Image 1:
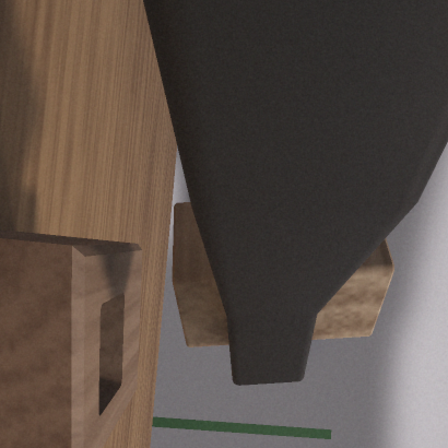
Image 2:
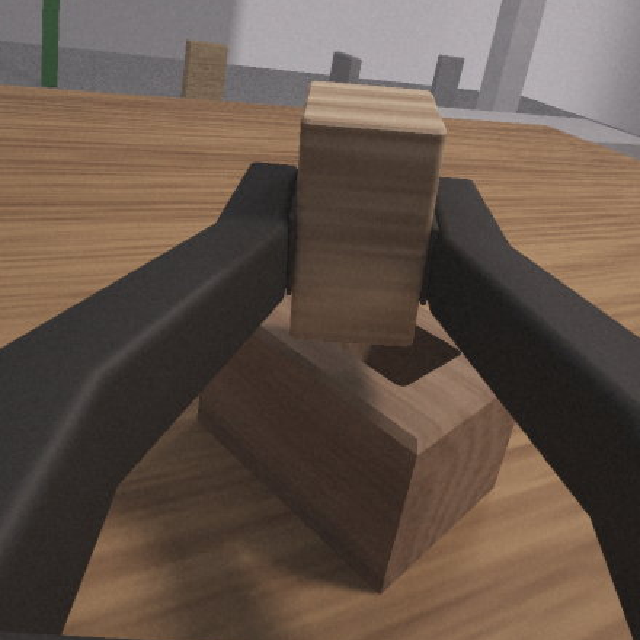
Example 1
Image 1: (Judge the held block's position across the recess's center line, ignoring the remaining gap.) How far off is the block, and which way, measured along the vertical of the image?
17 mm toward the top

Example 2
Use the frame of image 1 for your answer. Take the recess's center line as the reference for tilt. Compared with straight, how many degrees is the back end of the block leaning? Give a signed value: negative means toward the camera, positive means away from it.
-2°

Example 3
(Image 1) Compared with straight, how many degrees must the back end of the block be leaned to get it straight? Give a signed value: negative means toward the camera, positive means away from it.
+2°

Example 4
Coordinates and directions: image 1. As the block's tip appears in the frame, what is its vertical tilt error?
Tip tilted down

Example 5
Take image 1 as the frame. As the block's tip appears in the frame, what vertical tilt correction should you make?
Tip tilted up

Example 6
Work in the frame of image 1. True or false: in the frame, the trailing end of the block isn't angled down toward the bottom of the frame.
True

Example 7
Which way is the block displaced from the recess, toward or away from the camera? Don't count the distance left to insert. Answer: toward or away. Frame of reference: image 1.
toward

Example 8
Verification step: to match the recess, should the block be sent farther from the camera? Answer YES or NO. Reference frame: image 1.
YES

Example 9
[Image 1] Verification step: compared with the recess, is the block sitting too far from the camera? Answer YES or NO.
NO
